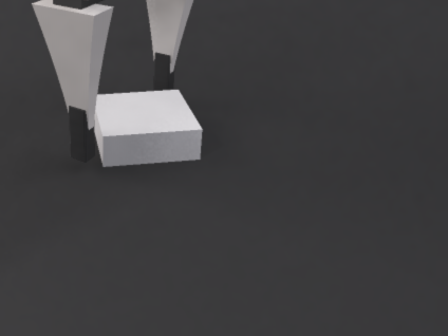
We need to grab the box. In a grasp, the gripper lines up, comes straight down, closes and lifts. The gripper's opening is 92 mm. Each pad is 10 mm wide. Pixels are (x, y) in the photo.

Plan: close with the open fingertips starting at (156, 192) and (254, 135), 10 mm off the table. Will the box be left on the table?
Yes
